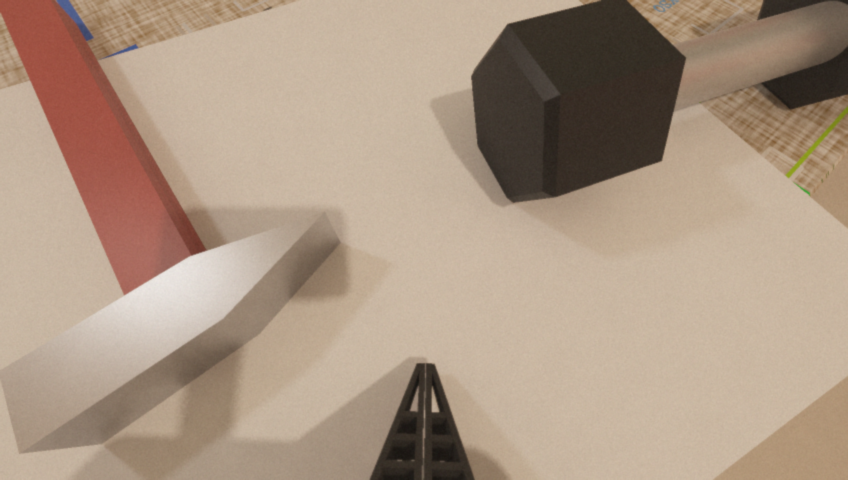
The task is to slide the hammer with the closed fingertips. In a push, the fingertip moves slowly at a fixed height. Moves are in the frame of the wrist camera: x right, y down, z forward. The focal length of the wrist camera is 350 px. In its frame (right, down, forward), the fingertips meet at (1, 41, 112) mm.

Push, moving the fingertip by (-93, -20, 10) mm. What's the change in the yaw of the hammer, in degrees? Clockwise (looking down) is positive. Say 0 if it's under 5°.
0

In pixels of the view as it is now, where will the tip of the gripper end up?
(158, 300)
